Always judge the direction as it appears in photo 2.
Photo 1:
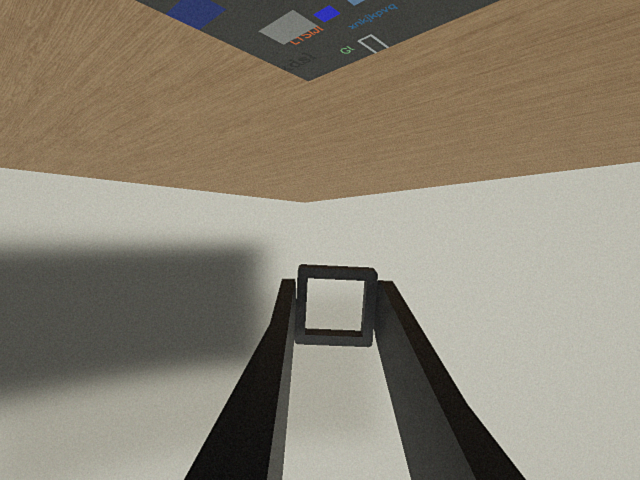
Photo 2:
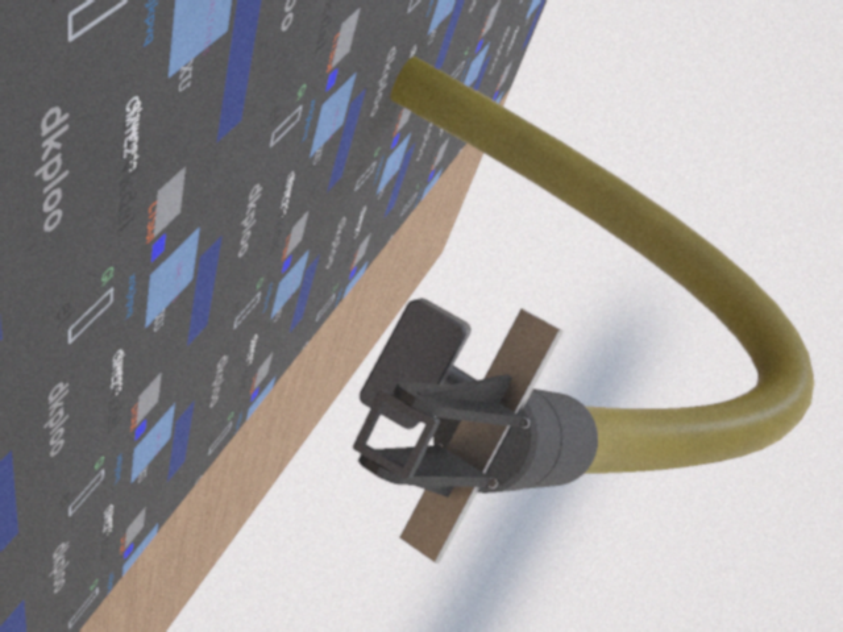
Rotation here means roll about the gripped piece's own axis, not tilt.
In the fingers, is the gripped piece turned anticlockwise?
yes

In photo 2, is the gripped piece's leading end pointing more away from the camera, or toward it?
toward
